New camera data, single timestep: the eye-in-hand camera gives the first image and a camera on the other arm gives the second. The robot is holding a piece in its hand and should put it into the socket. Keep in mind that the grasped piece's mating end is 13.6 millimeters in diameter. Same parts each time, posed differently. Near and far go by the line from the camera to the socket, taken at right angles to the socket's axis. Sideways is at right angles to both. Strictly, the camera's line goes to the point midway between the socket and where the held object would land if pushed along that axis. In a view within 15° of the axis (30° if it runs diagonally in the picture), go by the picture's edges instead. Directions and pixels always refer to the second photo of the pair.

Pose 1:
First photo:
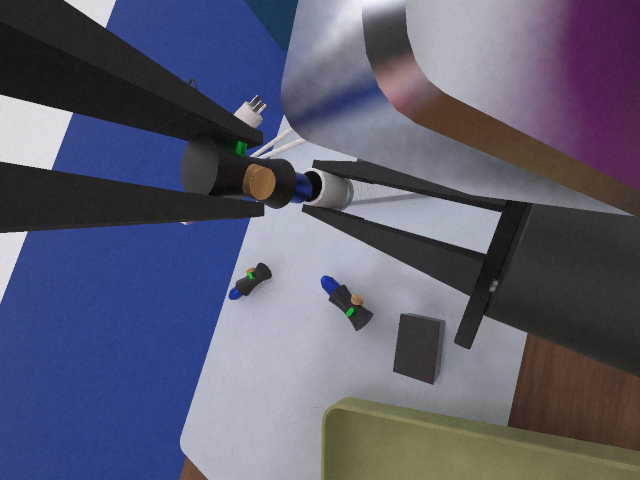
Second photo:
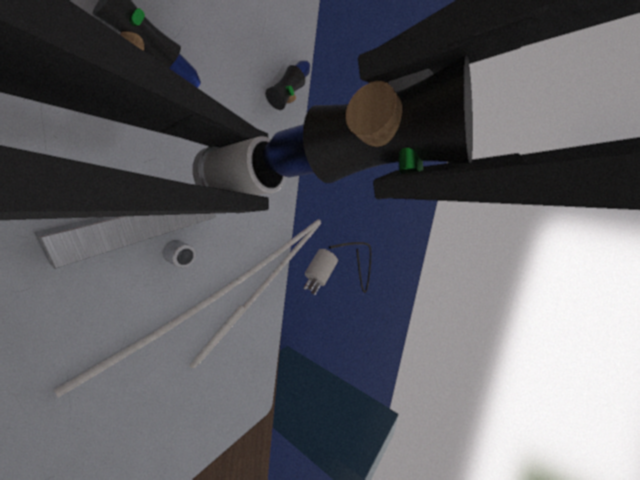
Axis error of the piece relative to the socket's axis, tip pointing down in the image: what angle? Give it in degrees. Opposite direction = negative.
0

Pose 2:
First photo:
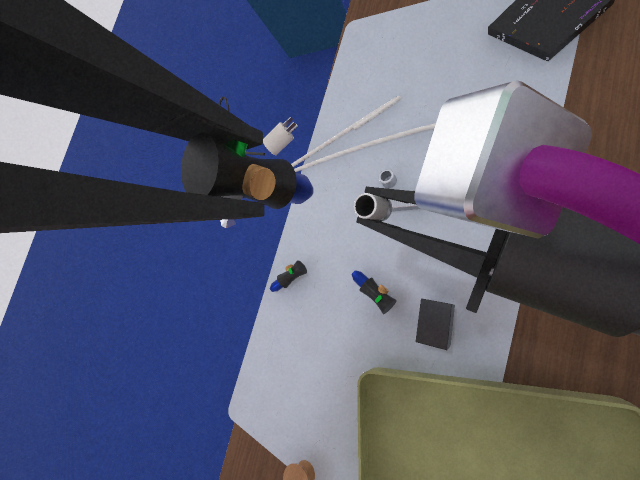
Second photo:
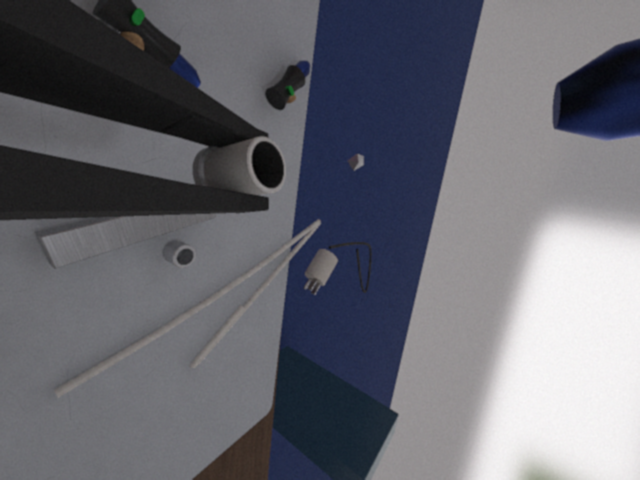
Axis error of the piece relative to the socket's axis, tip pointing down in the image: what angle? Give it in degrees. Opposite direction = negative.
0
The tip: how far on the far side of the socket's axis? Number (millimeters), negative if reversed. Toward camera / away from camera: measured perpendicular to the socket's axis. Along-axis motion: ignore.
-3.6

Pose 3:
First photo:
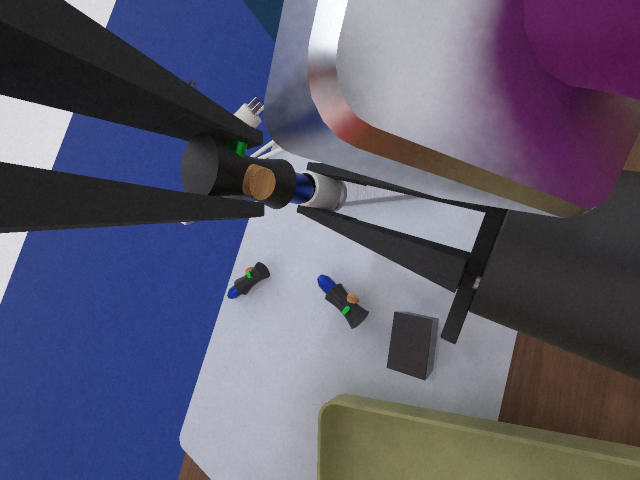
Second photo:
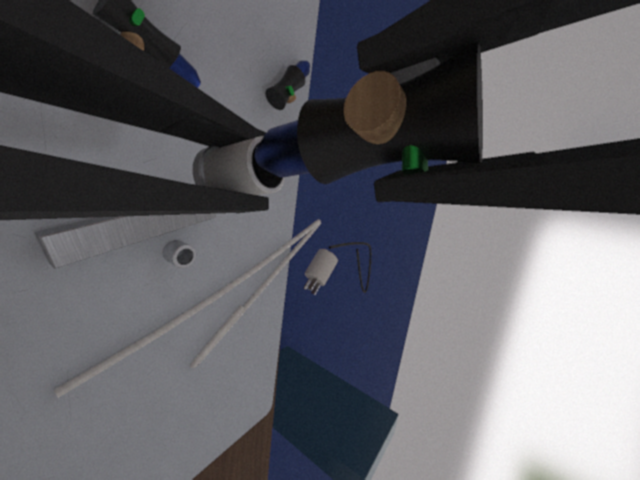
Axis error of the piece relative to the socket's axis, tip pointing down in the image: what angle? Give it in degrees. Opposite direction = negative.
0
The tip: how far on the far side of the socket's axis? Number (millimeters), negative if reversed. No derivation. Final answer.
-4.6
